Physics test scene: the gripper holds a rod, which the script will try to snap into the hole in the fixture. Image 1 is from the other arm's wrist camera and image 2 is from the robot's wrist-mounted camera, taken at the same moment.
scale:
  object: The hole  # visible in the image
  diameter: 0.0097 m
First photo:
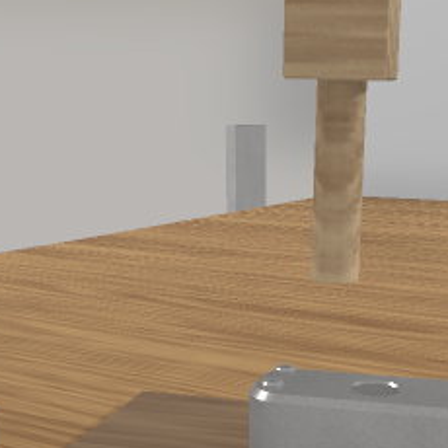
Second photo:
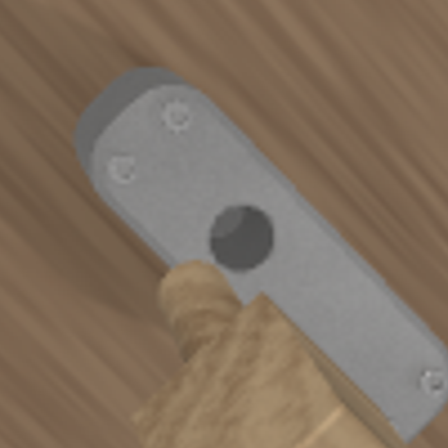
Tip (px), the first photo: (334, 277)
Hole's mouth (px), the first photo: (375, 388)
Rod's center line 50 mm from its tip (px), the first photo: (344, 14)
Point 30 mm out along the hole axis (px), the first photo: (376, 241)
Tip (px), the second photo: (193, 295)
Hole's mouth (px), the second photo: (242, 239)
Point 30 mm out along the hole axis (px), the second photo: (291, 292)
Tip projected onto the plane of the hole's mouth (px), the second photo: (165, 252)
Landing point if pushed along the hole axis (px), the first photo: (333, 399)
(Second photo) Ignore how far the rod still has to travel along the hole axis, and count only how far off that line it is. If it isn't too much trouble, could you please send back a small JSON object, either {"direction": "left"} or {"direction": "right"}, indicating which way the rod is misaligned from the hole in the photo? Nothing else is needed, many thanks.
{"direction": "left"}
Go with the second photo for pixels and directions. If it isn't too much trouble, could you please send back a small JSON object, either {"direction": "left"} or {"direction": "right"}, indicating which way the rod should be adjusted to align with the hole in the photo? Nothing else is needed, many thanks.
{"direction": "right"}
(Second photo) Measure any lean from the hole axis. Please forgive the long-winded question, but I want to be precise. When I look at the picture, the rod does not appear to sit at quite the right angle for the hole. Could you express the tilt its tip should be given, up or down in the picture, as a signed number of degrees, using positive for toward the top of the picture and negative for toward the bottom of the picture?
-3.1°
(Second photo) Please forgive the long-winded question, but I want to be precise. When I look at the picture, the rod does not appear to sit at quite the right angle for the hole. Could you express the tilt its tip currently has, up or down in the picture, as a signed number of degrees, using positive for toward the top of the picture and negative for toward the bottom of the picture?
+3.1°
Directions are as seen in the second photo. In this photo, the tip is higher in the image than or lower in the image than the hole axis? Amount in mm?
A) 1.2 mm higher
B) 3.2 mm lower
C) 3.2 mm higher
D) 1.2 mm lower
D
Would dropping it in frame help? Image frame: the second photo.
No
